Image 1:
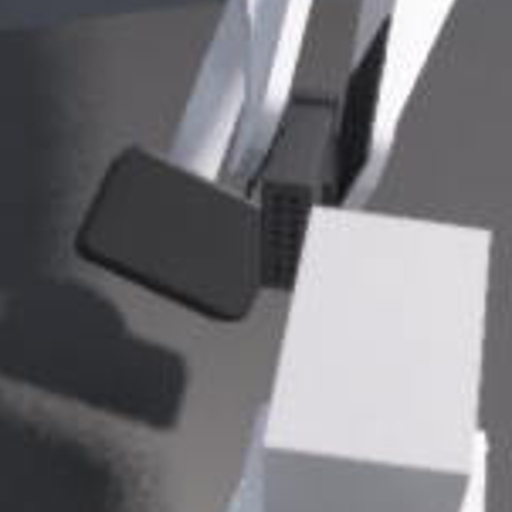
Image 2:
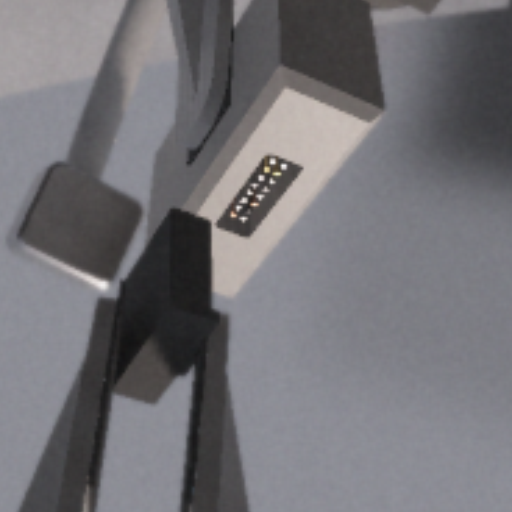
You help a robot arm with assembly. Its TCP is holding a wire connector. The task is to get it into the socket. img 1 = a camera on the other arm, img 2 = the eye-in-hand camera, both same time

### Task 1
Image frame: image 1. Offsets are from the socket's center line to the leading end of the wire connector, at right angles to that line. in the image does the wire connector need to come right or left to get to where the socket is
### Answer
right

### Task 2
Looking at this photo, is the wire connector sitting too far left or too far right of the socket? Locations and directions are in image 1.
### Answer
It's sitting too far left.

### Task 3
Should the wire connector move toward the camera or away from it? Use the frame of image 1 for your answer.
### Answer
away

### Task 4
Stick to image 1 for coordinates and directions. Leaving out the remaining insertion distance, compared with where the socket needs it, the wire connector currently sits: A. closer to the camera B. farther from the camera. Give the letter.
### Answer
A

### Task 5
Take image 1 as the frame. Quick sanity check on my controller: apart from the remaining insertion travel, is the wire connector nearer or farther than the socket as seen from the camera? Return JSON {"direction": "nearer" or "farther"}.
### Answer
{"direction": "nearer"}

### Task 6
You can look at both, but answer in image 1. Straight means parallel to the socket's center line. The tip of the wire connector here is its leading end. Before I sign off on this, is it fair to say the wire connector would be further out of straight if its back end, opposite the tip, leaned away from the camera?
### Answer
Yes

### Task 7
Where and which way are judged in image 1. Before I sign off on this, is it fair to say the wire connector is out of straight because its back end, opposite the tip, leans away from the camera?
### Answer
Yes
